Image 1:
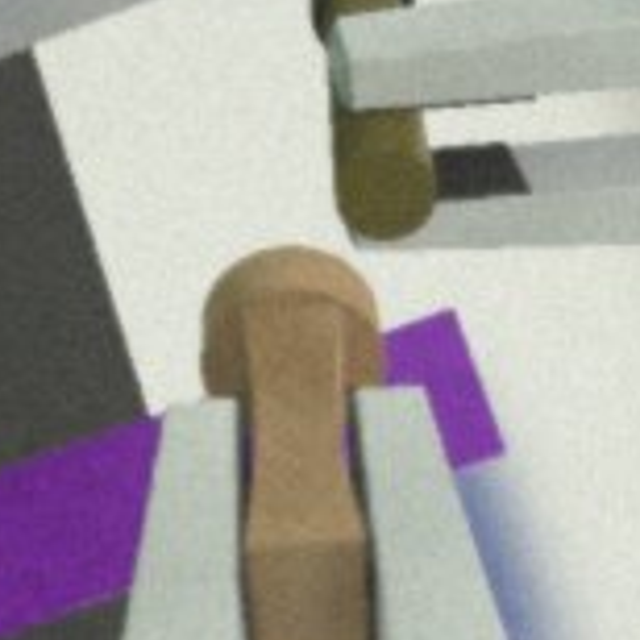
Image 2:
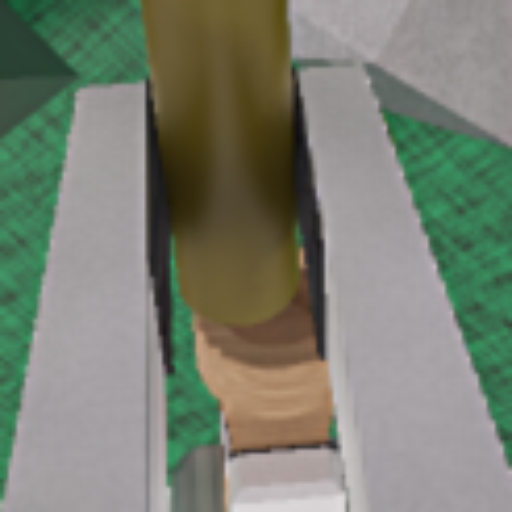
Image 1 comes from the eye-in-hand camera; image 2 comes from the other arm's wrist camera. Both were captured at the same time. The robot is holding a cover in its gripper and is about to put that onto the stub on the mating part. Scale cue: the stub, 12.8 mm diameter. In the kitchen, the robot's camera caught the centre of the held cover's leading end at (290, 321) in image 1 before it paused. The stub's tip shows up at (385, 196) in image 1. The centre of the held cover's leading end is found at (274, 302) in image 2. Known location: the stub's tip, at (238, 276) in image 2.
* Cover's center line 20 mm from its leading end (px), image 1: (297, 430)
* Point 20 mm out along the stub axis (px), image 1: (396, 285)
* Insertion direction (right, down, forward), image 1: [-0.05, -0.60, 0.80]
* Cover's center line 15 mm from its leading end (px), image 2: (276, 379)
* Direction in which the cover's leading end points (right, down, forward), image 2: [-0.01, -0.76, -0.65]
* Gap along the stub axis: 20.1 mm
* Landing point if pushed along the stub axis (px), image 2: (267, 188)
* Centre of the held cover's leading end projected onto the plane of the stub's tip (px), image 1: (290, 229)
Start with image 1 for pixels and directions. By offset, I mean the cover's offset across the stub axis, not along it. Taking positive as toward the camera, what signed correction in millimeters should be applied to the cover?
+3.8 mm
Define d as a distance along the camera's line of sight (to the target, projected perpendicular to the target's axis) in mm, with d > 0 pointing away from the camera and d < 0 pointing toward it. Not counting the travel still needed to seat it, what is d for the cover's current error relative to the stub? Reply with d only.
3.8
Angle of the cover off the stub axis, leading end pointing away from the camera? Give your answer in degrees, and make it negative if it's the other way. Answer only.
1
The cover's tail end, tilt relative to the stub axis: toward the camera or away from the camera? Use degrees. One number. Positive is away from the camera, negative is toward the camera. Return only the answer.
-1
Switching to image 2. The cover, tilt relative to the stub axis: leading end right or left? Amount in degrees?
1 degree right
